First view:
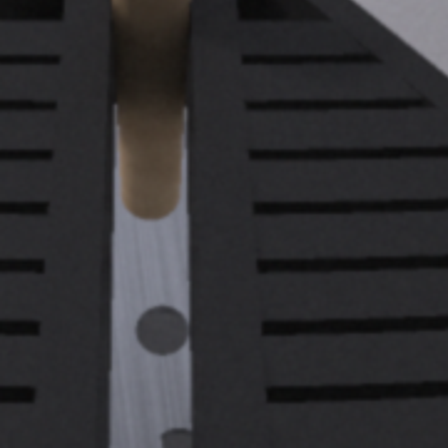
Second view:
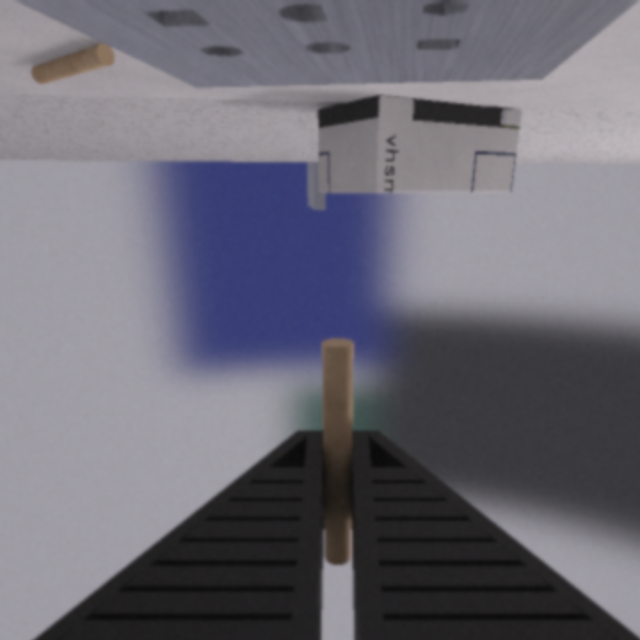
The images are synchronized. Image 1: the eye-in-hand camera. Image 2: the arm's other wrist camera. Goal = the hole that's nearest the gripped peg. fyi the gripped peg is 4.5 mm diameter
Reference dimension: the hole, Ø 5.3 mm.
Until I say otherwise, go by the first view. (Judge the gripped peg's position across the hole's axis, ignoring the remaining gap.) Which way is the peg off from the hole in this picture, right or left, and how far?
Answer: Left, 1 mm
